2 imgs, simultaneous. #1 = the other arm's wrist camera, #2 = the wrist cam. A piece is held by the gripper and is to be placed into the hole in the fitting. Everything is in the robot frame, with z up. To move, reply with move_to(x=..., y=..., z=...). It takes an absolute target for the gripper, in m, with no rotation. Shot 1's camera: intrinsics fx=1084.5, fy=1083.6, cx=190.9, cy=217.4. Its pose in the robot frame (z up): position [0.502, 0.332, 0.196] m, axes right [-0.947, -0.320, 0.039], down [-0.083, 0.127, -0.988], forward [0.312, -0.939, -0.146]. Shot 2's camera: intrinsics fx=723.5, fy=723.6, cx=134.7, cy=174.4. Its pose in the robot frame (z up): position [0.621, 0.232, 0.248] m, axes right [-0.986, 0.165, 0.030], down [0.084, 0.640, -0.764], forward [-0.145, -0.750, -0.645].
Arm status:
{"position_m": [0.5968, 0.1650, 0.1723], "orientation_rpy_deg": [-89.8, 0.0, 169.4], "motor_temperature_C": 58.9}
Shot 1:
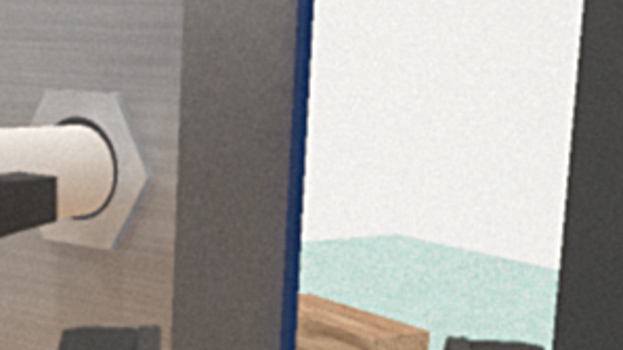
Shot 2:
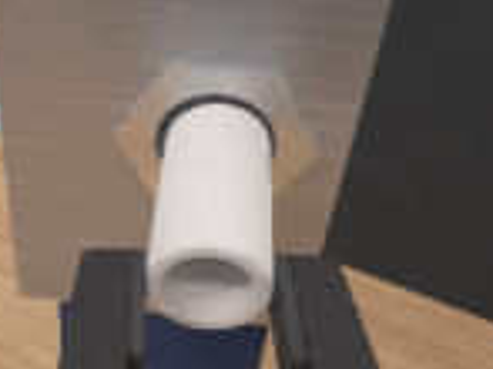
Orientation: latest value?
[-89.8, 0.0, 169.4]

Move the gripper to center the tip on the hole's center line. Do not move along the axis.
move_to(x=0.5972, y=0.1649, z=0.1726)
